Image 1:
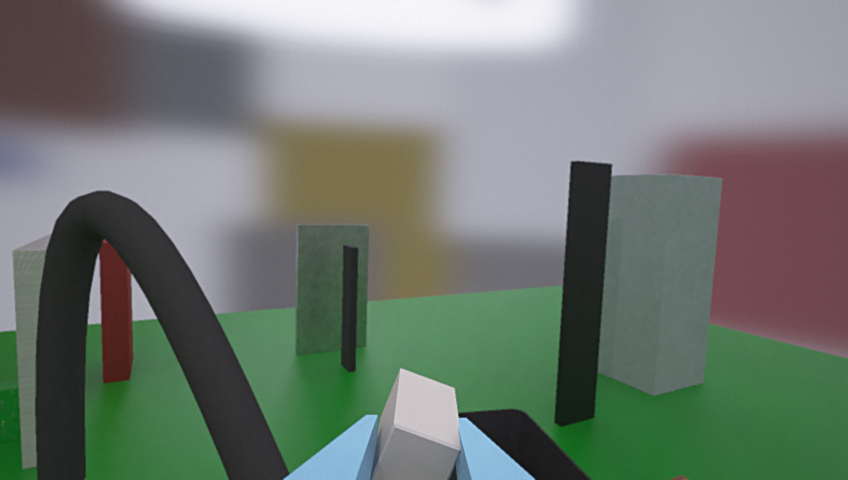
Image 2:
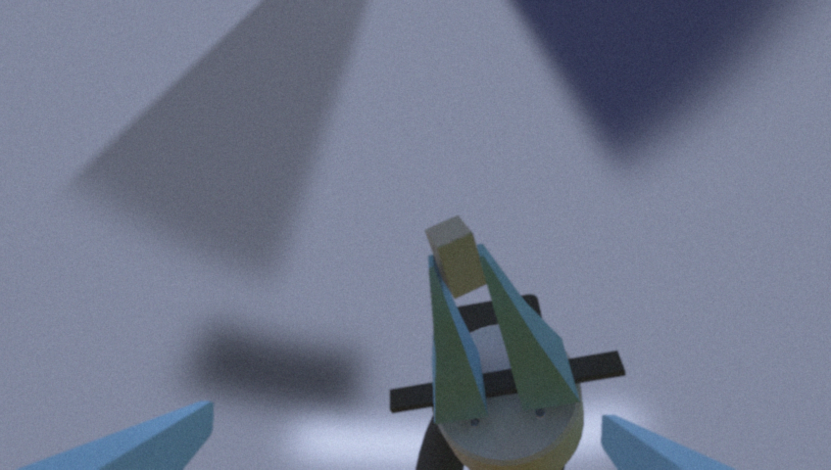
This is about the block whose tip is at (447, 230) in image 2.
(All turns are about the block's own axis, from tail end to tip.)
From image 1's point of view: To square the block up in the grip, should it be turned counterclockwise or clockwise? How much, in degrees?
counterclockwise, 19°
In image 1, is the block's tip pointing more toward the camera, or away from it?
away
